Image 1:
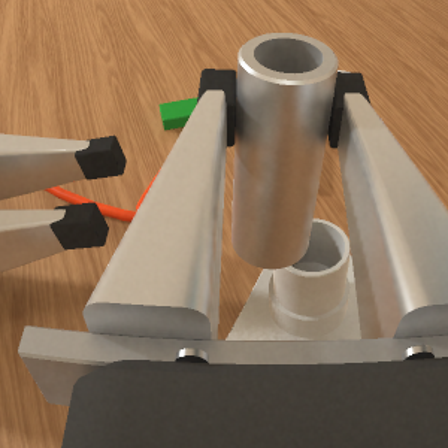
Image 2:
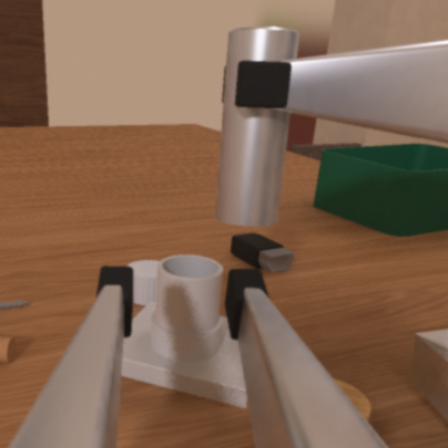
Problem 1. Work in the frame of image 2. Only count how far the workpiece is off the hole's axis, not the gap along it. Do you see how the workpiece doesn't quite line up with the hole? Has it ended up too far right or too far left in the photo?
It's ended up too far right.
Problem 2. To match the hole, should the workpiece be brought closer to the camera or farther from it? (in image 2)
Farther
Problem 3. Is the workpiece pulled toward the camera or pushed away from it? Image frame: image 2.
pulled
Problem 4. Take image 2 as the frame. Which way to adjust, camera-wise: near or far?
Far.
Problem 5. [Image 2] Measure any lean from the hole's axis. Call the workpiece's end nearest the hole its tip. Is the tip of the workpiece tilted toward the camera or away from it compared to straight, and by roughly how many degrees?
Toward the camera, 5°
